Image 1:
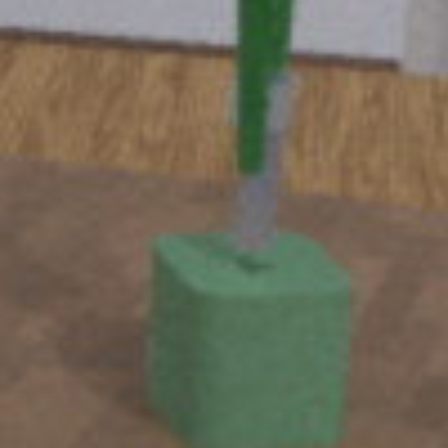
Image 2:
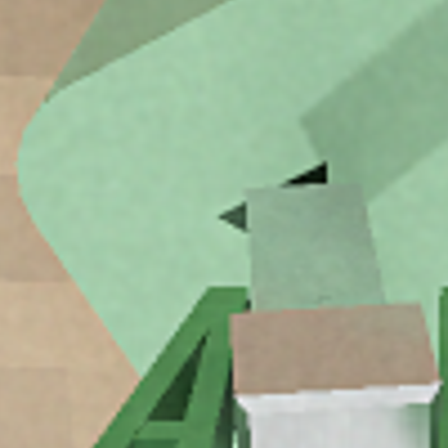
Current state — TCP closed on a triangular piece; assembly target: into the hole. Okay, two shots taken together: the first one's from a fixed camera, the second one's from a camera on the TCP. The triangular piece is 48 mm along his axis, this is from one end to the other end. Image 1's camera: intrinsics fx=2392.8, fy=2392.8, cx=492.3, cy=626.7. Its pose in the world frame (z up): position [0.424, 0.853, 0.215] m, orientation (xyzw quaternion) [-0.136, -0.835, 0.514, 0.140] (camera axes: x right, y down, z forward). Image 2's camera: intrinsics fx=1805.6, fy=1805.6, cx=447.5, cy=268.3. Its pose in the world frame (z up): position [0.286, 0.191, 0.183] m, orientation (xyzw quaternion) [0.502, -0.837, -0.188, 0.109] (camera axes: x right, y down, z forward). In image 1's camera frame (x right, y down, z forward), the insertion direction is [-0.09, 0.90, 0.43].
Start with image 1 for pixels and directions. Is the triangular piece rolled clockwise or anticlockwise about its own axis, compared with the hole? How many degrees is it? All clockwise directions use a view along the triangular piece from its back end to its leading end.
clockwise, 28 deg

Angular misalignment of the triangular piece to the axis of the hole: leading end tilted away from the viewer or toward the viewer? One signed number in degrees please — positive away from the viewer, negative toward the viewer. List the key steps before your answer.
If it were straight, the triangular piece would be seen about 73° from end-on
It's seen about 80° from end-on
Its back end leans 80 - 73 = 7° away from the viewer, so its leading end points toward the viewer
Final answer: -7

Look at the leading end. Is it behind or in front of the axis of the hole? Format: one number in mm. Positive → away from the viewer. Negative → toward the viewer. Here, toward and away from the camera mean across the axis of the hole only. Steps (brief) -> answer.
Image 1: leading end at [247, 247], hole at [254, 267]
Image 2: leading end at [303, 215], hole at [289, 218]
Let g be the gap along the axis, d the offset away from image 1's camera, and s the offset to the right in image 1
s ≈ -2.1 mm
In image 1 it looks 5.3 mm out along the axis: 0.95 g + 0.3 d = 5.3
In image 2 it looks 1.3 mm across the axis (right is positive): 0.92 d + 0.4 s = 1.3
Solving: g = 4.8 mm, d = 2.3 mm
Final answer: 2.3

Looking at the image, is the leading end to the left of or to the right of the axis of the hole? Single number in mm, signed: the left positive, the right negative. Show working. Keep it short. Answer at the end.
Leading end at [247, 247], hole at [254, 267]
Gap along the axis ≈ 4.8 mm
Pushed straight in, it lands at [247, 263]
Its miss has a component of 7.5 px to the left
Scale that way ≈ 3.63 px/mm
Offset = 7.5 / 3.63 = 2.1 mm
Final answer: 2.1
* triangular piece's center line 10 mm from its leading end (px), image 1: [251, 211]
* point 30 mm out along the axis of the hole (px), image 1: [260, 160]
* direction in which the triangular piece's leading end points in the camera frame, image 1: [-0.14, 0.94, 0.31]
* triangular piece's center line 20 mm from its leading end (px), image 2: [317, 309]
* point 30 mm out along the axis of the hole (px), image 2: [260, 354]
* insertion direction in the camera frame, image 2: [0.01, -0.42, 0.91]
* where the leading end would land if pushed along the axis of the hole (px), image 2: [307, 196]

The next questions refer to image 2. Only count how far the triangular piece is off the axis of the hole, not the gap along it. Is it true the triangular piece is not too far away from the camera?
Yes

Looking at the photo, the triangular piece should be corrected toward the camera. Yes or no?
No

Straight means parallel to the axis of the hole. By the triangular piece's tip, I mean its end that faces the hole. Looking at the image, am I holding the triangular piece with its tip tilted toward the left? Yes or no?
Yes

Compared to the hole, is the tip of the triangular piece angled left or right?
Left.
